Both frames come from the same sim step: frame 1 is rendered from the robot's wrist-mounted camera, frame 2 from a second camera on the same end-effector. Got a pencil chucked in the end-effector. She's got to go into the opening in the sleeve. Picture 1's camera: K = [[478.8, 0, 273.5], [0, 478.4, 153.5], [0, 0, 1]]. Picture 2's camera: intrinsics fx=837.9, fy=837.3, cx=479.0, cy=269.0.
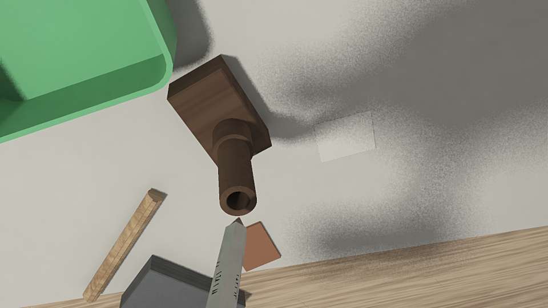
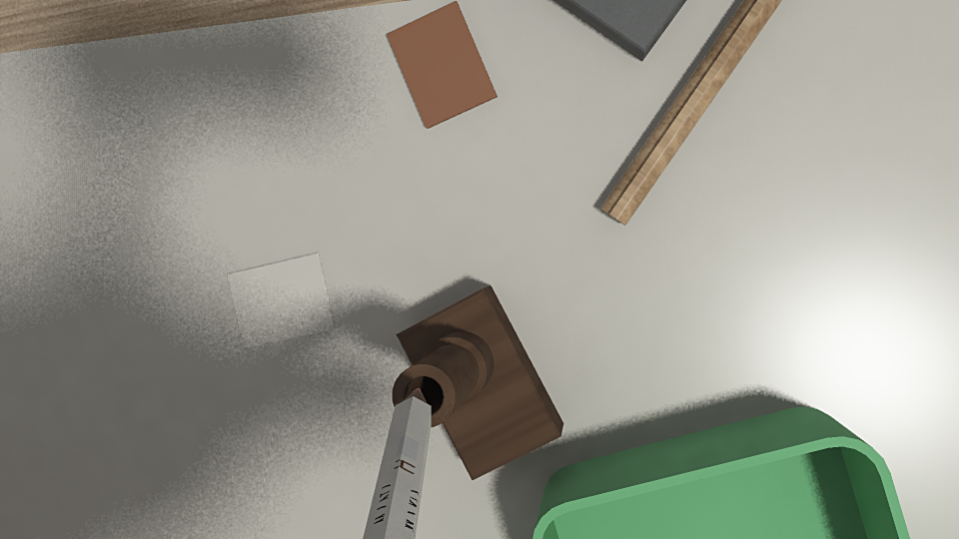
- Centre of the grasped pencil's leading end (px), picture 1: (238, 218)
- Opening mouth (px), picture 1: (238, 201)
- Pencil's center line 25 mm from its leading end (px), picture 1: (232, 249)
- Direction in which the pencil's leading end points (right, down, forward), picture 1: [0.01, -0.28, 0.96]
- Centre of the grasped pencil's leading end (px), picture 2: (418, 389)
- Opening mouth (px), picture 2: (423, 396)
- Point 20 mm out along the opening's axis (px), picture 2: (402, 414)
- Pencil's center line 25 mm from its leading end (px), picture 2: (407, 445)
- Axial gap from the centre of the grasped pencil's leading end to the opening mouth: 7 mm
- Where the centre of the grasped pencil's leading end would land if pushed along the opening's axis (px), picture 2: (424, 384)
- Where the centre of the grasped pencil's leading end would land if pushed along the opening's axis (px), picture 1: (237, 207)

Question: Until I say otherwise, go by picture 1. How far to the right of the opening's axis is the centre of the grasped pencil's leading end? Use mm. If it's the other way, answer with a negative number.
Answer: 0

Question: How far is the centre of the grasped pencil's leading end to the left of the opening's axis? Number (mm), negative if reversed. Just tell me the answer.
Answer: 0

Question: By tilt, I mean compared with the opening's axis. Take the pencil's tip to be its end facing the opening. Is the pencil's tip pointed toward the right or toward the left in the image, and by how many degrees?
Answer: Toward the right, 7°

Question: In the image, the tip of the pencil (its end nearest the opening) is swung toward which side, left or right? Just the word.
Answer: right

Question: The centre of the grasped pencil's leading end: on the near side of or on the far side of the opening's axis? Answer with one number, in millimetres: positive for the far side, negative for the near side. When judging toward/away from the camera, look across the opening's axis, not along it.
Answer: +3

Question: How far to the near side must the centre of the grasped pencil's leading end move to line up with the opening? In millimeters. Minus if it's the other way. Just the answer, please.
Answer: +3

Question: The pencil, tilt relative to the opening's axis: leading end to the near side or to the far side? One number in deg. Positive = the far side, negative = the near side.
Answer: +15

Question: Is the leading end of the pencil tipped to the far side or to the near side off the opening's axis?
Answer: Far side
